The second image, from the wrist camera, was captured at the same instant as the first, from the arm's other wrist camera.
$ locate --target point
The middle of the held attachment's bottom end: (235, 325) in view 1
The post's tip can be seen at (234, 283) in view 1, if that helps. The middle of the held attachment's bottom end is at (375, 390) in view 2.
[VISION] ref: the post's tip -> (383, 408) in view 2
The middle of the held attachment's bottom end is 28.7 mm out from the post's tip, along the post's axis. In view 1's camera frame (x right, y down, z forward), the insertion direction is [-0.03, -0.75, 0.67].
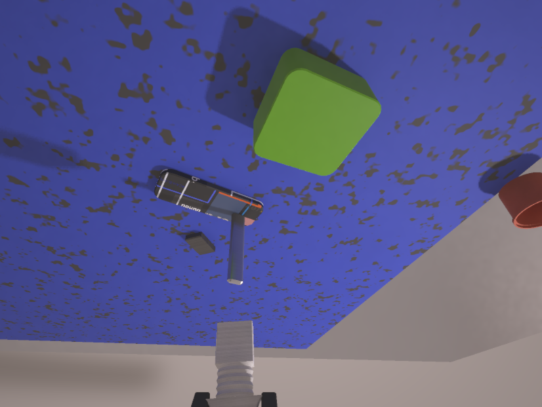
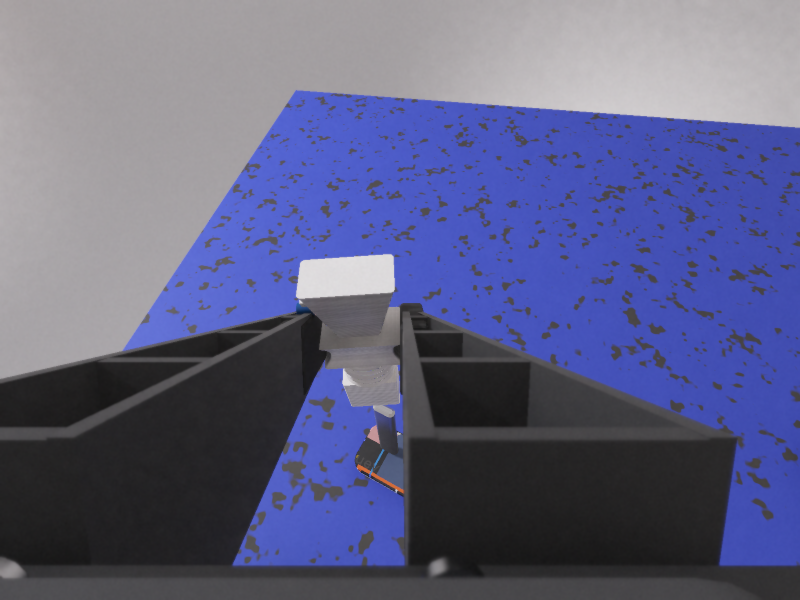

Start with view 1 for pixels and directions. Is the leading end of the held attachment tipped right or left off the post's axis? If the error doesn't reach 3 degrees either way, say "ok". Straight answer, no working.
ok
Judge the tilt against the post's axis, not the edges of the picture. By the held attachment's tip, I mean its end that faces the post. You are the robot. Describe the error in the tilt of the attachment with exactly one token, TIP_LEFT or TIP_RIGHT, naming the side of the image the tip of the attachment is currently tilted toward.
TIP_LEFT
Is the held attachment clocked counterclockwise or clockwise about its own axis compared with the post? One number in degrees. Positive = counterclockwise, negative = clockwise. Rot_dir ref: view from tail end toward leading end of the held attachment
30
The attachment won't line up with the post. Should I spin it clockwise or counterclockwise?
Spin it 30° clockwise.
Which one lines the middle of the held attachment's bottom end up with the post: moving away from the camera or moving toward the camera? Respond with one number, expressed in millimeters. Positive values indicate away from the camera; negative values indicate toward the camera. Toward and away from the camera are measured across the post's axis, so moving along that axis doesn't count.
3.9
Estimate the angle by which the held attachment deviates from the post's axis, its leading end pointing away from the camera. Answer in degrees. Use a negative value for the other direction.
1
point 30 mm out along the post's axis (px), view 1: (232, 329)
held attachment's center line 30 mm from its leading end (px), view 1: (235, 384)
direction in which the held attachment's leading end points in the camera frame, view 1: [-0.06, -0.73, 0.68]
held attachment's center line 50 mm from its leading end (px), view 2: (359, 328)
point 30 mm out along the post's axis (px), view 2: (379, 380)
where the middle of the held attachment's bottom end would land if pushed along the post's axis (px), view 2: (379, 416)
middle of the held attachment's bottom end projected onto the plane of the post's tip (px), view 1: (237, 280)
